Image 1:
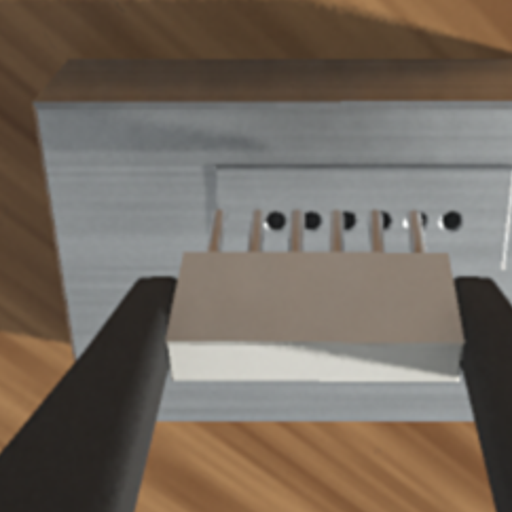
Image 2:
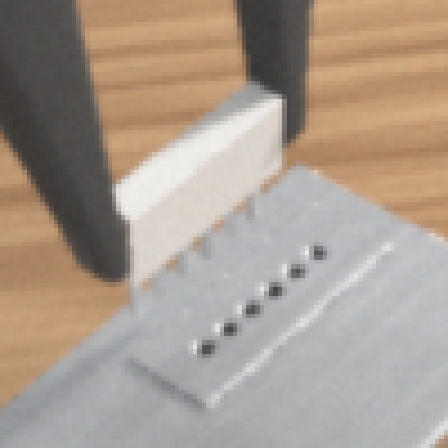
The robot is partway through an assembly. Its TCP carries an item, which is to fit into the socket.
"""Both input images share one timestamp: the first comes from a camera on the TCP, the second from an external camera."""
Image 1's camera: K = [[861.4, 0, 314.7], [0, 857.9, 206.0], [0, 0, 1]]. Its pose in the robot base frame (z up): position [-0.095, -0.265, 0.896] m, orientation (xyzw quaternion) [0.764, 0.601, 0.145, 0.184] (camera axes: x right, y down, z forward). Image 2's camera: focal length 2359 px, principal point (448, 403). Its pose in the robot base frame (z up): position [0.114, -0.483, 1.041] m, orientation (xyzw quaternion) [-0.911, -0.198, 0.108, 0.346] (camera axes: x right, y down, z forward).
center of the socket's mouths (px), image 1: (363, 221)
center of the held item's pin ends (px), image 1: (316, 215)
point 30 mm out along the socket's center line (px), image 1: (376, 346)
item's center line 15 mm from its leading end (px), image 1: (315, 293)
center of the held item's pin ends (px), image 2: (195, 264)
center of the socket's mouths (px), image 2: (262, 299)
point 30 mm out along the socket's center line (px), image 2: (238, 152)
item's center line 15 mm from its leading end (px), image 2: (193, 199)
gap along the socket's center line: 9 mm
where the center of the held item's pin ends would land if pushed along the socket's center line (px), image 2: (203, 308)
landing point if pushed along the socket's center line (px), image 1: (316, 184)

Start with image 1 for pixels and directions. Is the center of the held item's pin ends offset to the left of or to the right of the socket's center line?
left

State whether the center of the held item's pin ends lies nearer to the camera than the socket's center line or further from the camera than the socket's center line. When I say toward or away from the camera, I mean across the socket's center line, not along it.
nearer

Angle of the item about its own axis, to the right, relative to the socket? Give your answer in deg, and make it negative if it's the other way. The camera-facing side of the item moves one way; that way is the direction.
+0.1

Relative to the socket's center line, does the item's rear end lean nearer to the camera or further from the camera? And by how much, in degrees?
9.9 deg further

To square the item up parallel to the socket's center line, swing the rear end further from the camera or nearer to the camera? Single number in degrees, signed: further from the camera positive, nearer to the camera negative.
-9.9

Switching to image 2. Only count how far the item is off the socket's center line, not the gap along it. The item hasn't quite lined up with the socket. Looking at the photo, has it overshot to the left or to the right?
It has overshot to the left.
